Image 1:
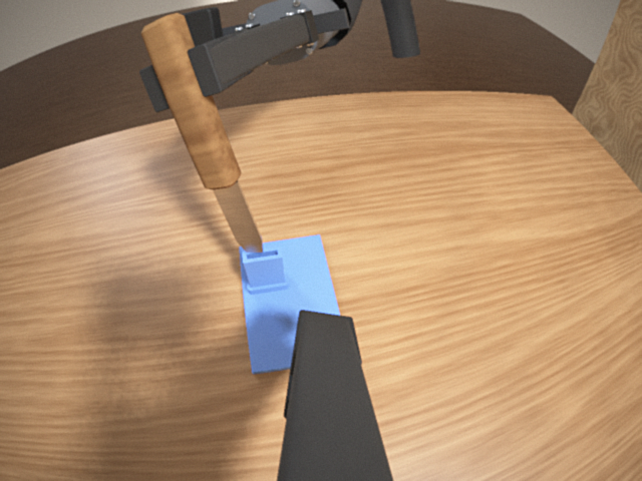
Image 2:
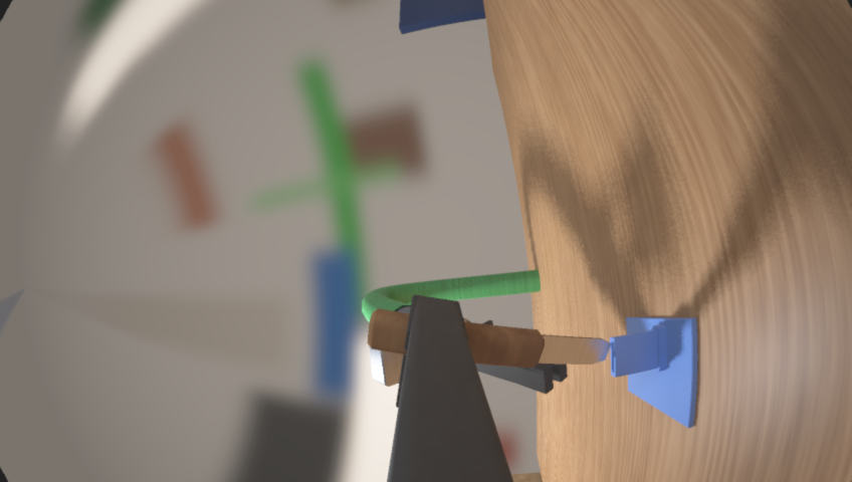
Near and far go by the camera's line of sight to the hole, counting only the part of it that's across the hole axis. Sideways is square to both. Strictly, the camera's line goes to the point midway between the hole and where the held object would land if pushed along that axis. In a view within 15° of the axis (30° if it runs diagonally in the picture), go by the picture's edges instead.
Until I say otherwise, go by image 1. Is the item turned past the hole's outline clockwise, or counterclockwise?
clockwise
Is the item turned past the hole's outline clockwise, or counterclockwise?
clockwise
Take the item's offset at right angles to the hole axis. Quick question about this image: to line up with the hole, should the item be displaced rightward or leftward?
It should be displaced rightward.
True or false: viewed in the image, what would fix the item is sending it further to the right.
True
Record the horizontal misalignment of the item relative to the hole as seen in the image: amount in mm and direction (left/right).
3.4 mm left
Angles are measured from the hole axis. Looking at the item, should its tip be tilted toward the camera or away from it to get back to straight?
away
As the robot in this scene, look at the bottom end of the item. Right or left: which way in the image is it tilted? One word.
right
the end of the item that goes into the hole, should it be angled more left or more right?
left
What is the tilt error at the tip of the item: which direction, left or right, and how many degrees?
Right, 10°
